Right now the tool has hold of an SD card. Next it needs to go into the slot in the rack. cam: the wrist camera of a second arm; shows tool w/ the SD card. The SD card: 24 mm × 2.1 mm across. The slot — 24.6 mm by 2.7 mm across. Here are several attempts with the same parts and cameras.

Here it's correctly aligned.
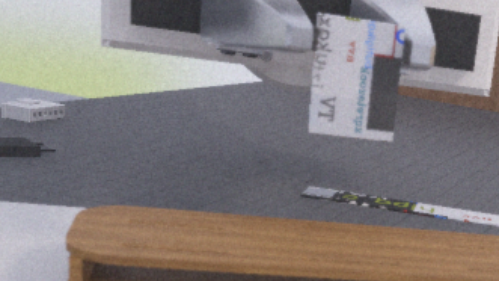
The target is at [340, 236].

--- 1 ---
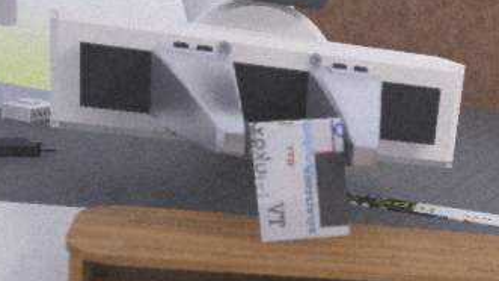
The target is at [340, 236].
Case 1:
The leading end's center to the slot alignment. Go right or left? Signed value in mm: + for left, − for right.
-10
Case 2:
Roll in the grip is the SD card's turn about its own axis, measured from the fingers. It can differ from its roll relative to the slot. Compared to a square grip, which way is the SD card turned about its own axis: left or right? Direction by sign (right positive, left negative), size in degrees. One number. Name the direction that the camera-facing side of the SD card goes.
0
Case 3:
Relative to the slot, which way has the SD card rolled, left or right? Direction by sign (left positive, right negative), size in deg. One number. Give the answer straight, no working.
0
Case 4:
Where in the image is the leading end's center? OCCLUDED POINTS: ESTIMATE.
[306, 237]
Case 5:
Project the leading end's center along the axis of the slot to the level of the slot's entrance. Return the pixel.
[305, 246]
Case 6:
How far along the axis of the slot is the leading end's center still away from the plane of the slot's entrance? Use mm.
2 mm

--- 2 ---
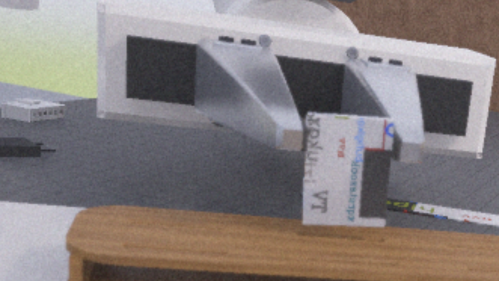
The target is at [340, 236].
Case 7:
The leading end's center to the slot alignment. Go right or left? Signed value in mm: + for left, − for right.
0
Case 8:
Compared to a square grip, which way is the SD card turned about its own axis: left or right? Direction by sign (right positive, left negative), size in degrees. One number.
0
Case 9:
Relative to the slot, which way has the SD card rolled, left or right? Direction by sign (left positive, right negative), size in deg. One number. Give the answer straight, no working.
0
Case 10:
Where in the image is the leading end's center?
[343, 224]
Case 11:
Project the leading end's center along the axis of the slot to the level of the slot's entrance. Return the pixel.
[342, 238]
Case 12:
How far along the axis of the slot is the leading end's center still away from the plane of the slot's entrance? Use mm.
4 mm

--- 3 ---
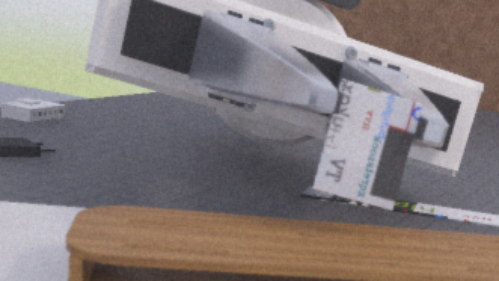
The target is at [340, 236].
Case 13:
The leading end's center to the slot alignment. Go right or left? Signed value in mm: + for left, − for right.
2
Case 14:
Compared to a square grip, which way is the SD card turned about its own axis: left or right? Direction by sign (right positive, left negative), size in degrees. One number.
-4
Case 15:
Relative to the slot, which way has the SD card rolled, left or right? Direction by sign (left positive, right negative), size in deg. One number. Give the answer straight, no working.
0
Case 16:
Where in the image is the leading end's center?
[353, 199]
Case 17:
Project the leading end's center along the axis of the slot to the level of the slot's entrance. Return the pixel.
[349, 237]
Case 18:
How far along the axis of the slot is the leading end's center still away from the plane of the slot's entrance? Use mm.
11 mm

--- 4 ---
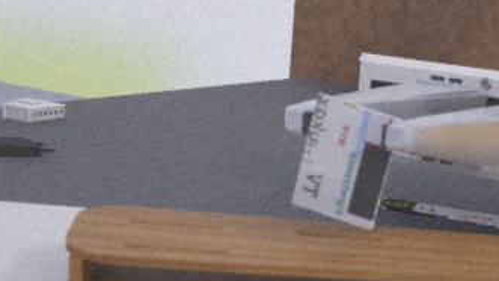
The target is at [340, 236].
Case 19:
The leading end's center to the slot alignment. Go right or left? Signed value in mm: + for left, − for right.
-3
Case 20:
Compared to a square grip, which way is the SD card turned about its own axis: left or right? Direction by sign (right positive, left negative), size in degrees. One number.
17
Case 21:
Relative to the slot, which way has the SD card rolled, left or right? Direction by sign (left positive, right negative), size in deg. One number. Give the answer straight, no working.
24
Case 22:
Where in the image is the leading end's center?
[331, 216]
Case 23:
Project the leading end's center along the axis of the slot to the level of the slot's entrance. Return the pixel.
[329, 242]
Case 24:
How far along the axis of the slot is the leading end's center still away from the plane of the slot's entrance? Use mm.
8 mm
